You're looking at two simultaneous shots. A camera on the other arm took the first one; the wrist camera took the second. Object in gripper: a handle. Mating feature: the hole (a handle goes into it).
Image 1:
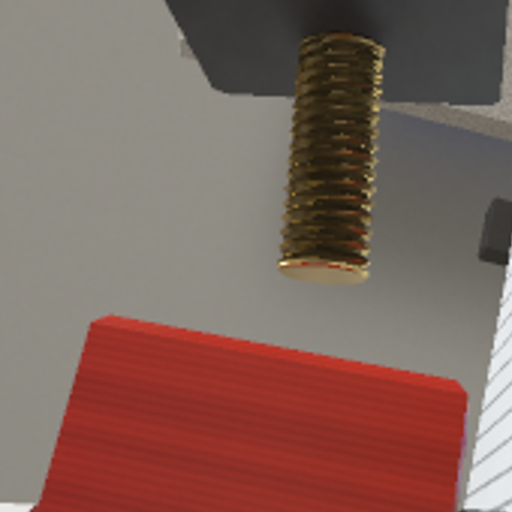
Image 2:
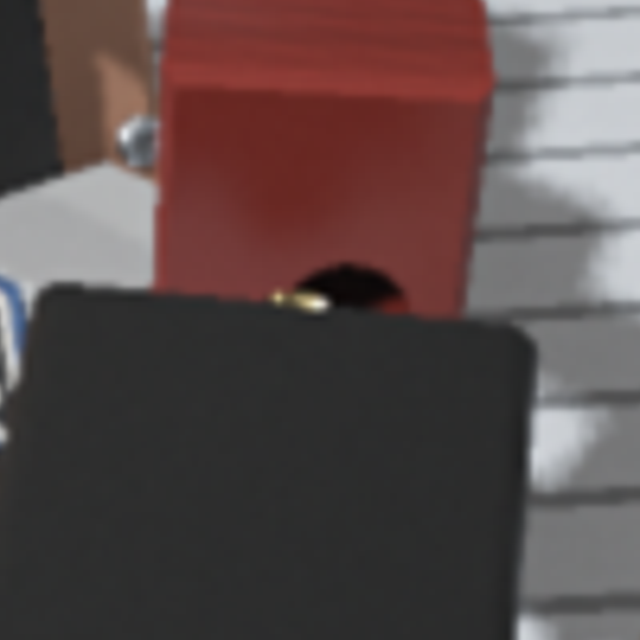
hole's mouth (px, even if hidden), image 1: (349, 392)
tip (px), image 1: (322, 275)
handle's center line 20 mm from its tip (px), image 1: (341, 54)
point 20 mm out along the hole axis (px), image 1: (389, 168)
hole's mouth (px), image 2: (347, 315)
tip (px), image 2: (292, 341)
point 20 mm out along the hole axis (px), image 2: (354, 498)
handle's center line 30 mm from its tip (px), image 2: (256, 607)
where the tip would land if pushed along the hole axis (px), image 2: (292, 271)
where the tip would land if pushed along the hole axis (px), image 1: (303, 373)
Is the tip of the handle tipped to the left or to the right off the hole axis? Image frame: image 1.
right
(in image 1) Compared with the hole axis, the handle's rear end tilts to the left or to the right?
left
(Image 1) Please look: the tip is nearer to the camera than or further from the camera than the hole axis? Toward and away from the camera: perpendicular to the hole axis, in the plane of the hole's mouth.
nearer
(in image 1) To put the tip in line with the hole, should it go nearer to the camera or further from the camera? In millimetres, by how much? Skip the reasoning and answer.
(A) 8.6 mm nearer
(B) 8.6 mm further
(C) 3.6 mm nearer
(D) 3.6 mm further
D
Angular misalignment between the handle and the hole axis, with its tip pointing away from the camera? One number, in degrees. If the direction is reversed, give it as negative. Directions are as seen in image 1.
3.9
